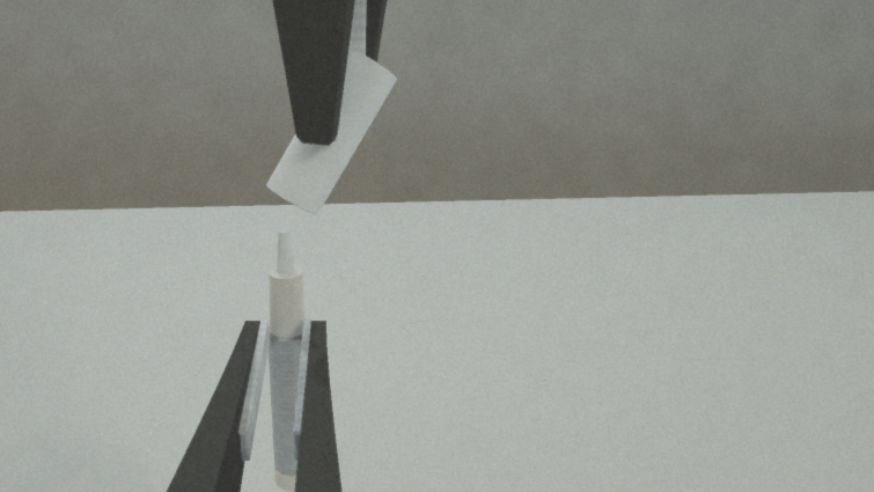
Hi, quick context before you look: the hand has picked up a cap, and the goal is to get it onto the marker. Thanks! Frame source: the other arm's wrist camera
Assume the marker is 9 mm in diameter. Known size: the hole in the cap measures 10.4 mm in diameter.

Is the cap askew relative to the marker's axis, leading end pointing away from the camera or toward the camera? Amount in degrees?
15 degrees toward
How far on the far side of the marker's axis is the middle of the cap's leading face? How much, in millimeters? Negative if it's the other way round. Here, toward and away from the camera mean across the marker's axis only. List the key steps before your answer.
Leading end at (291, 200), marker at (283, 230)
Gap along the axis ≈ 8.6 mm
Pushed straight on, it lands at (292, 235)
Its miss has a component of 5.0 px toward the camera
Scale that way ≈ 1.77 px/mm
Offset = 5.0 / 1.77 = 2.8 mm
=> -2.8
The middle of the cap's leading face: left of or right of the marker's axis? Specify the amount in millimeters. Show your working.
Leading end at (291, 200), marker at (283, 230)
Gap along the axis ≈ 8.6 mm
Pushed straight on, it lands at (292, 235)
Its miss has a component of 8.8 px right
Scale that way ≈ 4.33 px/mm
Offset = 8.8 / 4.33 = 2.0 mm
=> 2.0 mm right
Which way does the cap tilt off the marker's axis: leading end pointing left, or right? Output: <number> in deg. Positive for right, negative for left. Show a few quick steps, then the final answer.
Leading end at (291, 200)
30 mm back along its center line: (359, 82)
If it were straight, that would be at (287, 64)
The difference has a component of 74.3 px right
At about 4.69 px/mm, that's 74.3 / 4.69 = 15.8 mm
Its back end leans asin(15.8 / 30) = 32° that way, so its leading end points left
=> -32
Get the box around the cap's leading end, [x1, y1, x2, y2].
[266, 185, 317, 215]
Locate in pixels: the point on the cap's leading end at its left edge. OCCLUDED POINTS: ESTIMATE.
(266, 185)
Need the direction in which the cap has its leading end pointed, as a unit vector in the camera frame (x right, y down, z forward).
[-0.51, 0.86, 0.09]
